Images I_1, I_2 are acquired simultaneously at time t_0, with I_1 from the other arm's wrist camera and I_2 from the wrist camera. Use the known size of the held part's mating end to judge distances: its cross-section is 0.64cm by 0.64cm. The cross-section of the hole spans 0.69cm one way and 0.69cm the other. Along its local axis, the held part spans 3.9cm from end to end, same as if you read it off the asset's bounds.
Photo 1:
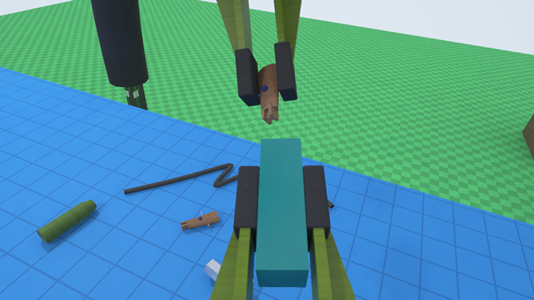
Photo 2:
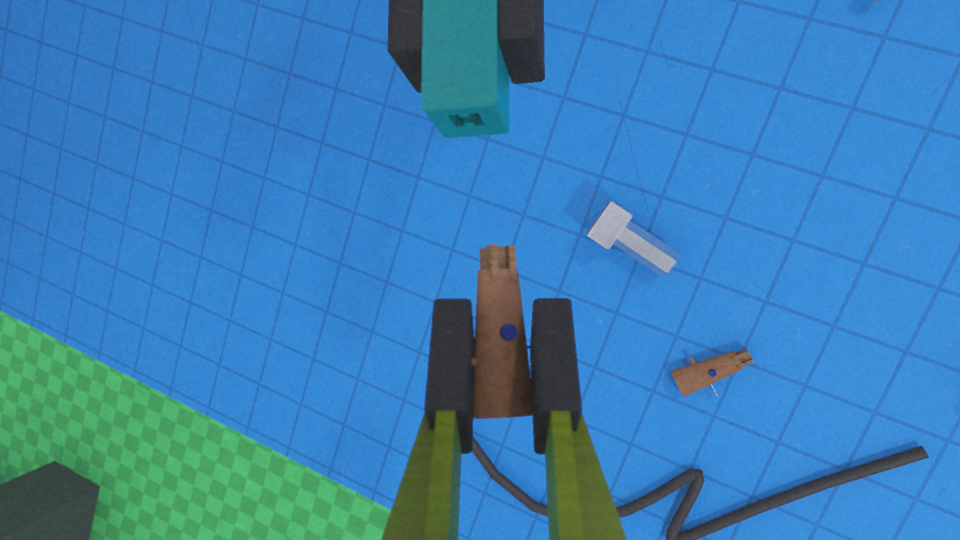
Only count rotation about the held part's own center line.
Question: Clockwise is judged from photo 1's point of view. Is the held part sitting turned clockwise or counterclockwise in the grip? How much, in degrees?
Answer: 26° counterclockwise
